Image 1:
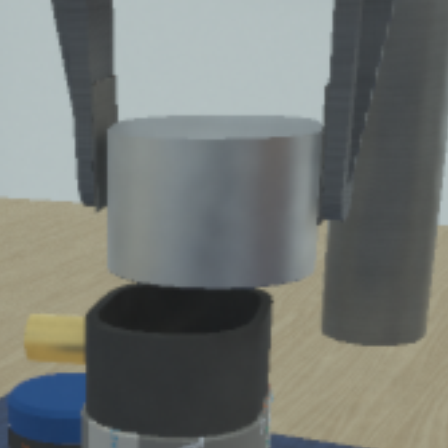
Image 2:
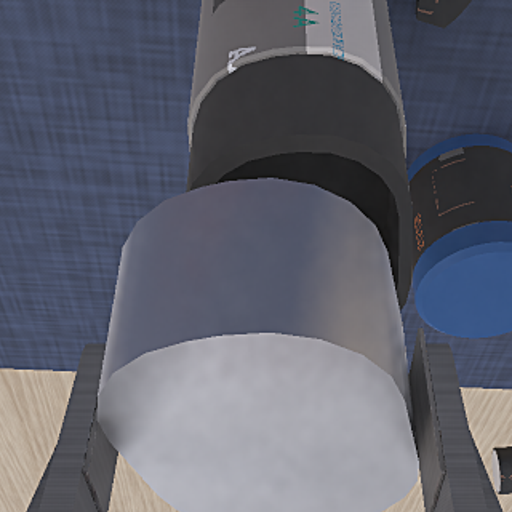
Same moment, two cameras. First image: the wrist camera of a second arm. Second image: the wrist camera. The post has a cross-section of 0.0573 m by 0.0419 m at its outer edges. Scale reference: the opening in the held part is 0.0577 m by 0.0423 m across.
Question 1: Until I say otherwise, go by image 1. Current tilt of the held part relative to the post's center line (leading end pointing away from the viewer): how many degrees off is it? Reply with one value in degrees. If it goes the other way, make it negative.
0.0
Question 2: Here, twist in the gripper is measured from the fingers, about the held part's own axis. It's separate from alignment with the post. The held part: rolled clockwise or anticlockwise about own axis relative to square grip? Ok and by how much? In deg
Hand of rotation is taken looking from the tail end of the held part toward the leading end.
Anticlockwise, 14.5 degrees
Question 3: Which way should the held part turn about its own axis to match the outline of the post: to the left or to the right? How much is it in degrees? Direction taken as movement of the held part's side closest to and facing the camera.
Left, 7.7 degrees
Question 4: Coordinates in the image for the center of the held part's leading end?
(210, 258)
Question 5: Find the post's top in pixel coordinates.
(181, 305)
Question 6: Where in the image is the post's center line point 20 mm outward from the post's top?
(183, 223)
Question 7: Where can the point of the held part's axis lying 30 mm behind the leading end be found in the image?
(215, 127)
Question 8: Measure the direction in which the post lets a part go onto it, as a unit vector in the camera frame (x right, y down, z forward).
[0.02, 0.93, 0.36]
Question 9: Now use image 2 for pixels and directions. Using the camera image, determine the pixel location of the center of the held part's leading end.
(270, 310)
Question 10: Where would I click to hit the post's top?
(303, 259)
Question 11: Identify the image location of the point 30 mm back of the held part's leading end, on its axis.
(268, 449)
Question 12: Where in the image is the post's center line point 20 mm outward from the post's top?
(305, 339)
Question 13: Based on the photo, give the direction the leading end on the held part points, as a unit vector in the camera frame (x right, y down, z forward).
[-0.01, -0.82, 0.57]
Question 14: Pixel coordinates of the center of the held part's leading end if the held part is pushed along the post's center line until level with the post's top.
(270, 265)
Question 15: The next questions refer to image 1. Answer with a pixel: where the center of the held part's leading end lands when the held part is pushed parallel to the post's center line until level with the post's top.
(209, 306)
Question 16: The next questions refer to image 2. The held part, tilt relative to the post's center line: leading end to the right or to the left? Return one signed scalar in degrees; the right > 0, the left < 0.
0.0
